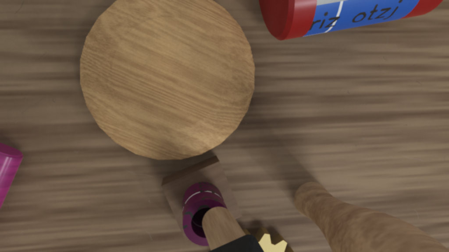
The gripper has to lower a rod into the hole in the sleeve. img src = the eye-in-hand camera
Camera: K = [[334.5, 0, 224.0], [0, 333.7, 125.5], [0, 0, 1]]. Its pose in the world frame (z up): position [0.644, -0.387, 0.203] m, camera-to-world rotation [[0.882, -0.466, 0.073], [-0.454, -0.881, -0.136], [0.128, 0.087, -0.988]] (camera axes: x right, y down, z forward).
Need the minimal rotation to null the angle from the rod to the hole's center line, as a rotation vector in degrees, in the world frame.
[0, -4, 0]
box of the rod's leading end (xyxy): [206, 209, 228, 231]
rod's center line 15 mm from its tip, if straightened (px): [221, 235]

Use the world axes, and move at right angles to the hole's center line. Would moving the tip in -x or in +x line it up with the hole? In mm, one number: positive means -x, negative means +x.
4.8
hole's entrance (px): [206, 222]

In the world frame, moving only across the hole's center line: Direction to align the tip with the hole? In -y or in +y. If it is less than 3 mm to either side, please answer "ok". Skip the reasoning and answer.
ok

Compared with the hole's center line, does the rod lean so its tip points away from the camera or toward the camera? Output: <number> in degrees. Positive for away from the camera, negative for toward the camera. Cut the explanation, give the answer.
1

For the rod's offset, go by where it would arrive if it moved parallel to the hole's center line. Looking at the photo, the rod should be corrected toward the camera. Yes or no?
No

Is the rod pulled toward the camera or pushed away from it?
pulled
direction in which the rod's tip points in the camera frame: [-0.19, -0.06, 0.98]
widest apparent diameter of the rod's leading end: 23 px
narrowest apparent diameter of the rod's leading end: 21 px

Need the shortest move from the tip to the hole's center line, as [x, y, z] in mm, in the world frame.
[-4.8, -0.2, 0.0]
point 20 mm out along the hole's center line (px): [210, 242]

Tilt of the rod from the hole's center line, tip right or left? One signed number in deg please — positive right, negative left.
-4

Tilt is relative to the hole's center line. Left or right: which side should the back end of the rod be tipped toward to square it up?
Left

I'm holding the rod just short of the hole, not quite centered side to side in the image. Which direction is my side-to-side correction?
Leftward.

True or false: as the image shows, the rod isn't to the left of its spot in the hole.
True
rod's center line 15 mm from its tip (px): [223, 233]
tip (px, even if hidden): [217, 220]
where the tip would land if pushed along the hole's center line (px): [216, 217]
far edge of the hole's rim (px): [210, 237]
